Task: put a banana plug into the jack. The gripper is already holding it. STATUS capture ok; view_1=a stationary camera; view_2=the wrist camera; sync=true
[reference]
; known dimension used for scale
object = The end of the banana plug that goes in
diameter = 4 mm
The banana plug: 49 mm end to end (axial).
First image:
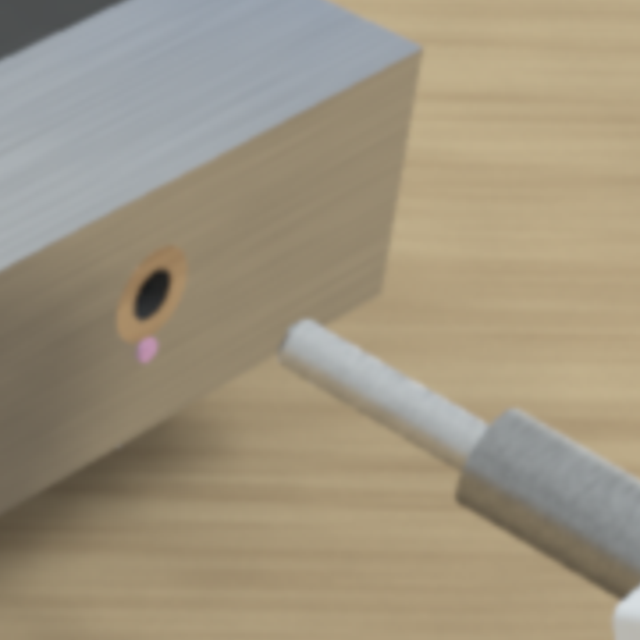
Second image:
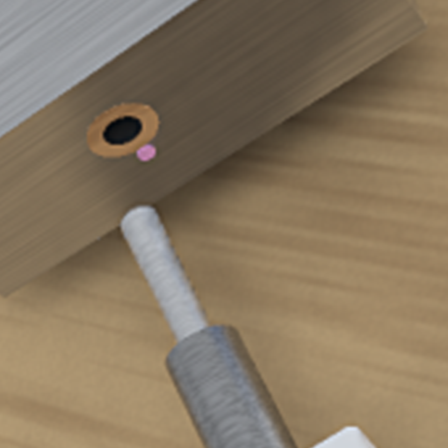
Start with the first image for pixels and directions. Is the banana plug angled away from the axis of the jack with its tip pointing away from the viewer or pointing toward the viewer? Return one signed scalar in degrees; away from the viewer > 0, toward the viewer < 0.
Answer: -8
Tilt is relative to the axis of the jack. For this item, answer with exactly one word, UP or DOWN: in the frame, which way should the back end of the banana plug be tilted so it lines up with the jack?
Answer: UP
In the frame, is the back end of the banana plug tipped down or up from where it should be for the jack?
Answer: down
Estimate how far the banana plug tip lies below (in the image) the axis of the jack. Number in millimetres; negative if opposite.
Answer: -2.0
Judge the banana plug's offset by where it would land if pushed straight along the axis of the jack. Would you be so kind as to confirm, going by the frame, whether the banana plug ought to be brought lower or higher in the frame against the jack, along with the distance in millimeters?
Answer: Lower, 2.0 mm
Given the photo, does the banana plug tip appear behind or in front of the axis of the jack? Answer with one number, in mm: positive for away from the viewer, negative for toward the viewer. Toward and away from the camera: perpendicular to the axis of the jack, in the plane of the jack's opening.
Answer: -2.1
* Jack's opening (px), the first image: [151, 294]
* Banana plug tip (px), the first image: [289, 339]
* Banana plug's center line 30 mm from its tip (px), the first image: [626, 538]
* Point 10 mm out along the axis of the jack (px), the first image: [250, 349]
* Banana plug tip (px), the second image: [136, 215]
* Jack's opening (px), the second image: [122, 130]
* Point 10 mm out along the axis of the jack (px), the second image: [144, 199]
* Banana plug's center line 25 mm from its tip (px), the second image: [229, 406]
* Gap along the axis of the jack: 13.7 mm
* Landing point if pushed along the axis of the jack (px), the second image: [105, 119]
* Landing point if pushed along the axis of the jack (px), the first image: [152, 264]
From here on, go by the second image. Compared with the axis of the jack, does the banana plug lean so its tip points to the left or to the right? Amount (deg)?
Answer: Left, 7°
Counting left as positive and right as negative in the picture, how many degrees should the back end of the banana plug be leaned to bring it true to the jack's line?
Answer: 7°
